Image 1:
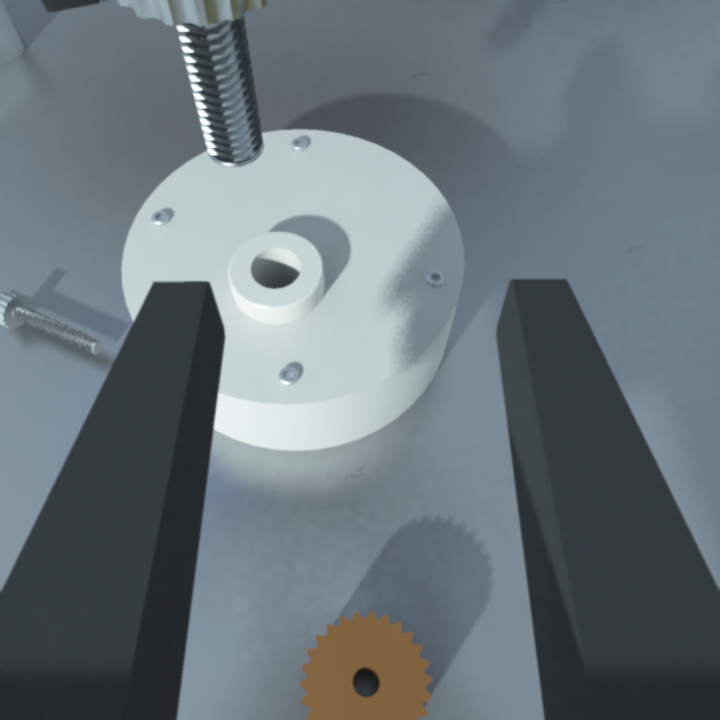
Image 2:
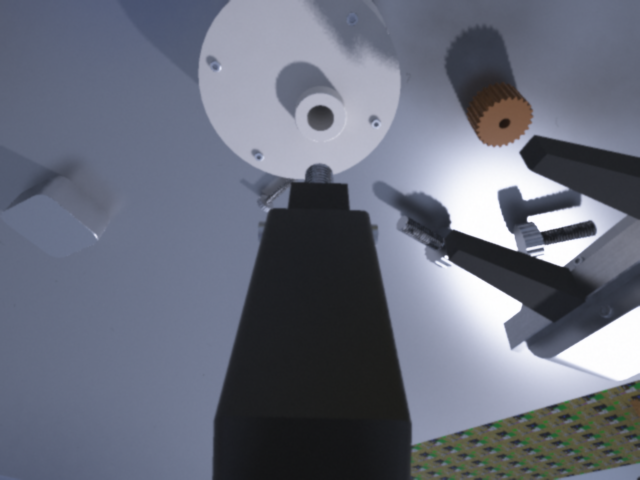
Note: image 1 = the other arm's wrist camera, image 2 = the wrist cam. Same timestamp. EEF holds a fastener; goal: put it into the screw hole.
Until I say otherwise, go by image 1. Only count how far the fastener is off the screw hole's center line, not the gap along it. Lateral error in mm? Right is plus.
-4.1 mm
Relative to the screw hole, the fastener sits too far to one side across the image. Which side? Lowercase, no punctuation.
left
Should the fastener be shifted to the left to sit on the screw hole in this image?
No
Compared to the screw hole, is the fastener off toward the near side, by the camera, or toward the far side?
Toward the near side, 0.6 mm.
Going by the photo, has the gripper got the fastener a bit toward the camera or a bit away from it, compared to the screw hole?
A bit toward the camera, 0.6 mm.
